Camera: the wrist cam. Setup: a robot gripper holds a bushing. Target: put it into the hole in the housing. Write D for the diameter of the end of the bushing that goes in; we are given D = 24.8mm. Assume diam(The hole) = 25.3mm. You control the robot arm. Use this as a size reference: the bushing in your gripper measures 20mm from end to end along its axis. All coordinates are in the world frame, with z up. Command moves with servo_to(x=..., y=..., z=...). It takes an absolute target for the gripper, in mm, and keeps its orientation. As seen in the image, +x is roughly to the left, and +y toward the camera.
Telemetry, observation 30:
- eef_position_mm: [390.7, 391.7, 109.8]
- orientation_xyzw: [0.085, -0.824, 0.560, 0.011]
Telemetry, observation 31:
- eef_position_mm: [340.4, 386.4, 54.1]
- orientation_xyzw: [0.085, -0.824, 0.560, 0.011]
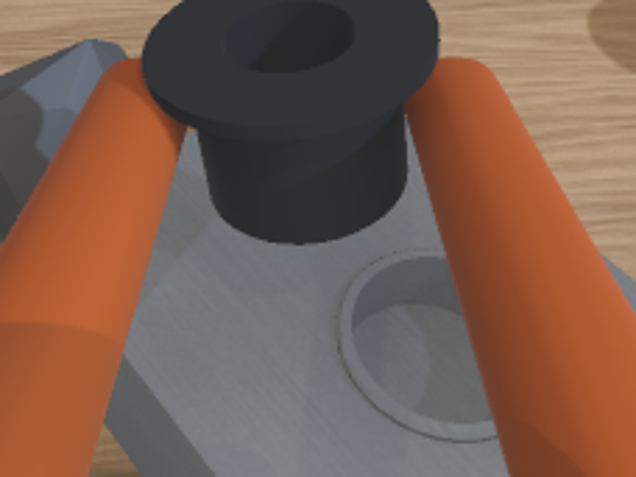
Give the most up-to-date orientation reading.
[0.085, -0.824, 0.560, 0.011]
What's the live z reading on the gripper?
54.1 mm
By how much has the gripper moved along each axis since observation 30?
[-50.3, -5.3, -55.7]
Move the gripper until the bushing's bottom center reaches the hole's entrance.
servo_to(x=318.8, y=392.7, z=35.0)
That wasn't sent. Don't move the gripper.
servo_to(x=340.4, y=386.4, z=54.1)
